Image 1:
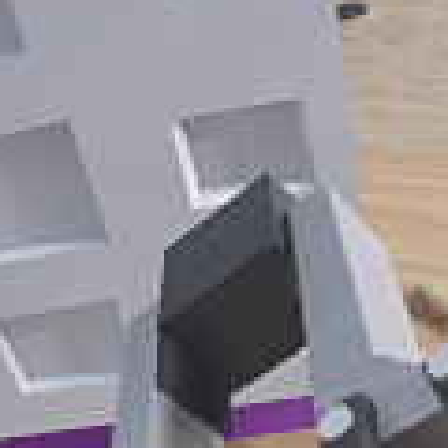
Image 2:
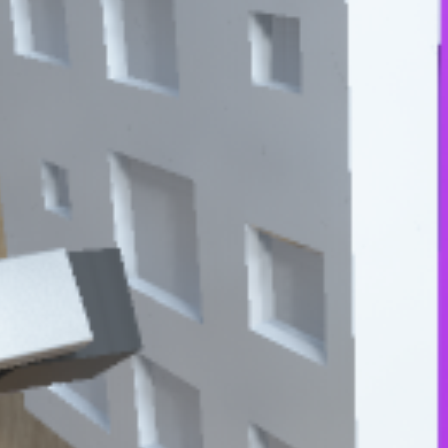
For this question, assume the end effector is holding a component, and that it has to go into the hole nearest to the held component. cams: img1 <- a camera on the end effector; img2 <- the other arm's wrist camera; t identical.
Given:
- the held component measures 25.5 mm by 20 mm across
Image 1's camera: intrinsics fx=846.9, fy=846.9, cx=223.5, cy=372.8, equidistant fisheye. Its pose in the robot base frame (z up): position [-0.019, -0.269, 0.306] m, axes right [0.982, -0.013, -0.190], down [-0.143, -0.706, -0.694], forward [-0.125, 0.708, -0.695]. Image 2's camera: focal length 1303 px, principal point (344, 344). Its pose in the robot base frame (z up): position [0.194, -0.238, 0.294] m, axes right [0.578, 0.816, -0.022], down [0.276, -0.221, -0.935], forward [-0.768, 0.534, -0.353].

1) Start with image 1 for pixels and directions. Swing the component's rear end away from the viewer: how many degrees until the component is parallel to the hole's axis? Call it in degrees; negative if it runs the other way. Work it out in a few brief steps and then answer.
Leading end at (249, 245)
20 mm back along its center line: (252, 305)
If it were straight, that would be at (254, 314)
The difference has a component of 8.2 px toward the viewer
At about 4.4 px/mm, that's 8.2 / 4.4 = 1.9 mm
Its rear end leans asin(1.9 / 20) = 5° that way, so its leading end points away from the viewer
Answer: 5
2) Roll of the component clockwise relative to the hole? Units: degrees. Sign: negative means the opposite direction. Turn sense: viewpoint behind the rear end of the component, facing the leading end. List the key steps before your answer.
Across its leading end, its midline runs from (200, 282) to (302, 207)
Matched to the hole, that would run from (184, 256) to (316, 235)
So it's rolled about 30° anticlockwise
Answer: -30
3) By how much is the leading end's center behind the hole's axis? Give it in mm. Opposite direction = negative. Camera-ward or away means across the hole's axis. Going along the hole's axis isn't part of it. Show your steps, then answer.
Image 1: leading end at (249, 245), hole at (245, 155)
Image 2: leading end at (105, 315), hole at (284, 293)
Let g be the gap along the axis, d the offset away from image 1's camera, and s the offset to the right in image 1
s ≈ -0.4 mm
In image 1 it looks 17.3 mm out along the axis: 0.5 g + 0.86 d = 17.3
In image 2 it looks 35.1 mm out along the axis: 0.86 g + 0.24 d - 0.44 s = 35.1
Solving: g = 41.8 mm, d = -4.2 mm
Answer: -4.2
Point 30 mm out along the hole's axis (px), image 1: (250, 228)
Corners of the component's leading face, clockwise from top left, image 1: (165, 249), (268, 171), (334, 242), (233, 313)
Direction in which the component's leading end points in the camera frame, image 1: [0.00, -0.64, 0.77]
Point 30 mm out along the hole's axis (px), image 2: (160, 322)
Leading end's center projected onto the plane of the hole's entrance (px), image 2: (284, 274)
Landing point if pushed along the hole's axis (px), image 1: (243, 139)
